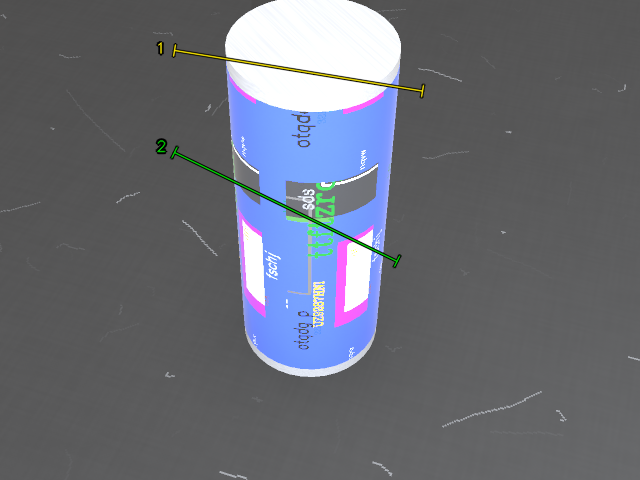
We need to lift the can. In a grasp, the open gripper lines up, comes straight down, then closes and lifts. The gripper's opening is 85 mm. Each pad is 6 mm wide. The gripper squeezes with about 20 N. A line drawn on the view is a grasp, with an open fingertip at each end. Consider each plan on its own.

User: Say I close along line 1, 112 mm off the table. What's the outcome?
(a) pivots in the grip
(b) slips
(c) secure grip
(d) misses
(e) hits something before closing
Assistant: b

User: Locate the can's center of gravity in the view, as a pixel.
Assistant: (311, 203)

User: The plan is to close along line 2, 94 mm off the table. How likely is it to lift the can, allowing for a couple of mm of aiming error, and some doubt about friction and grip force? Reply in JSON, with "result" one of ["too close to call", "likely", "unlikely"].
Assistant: {"result": "unlikely"}
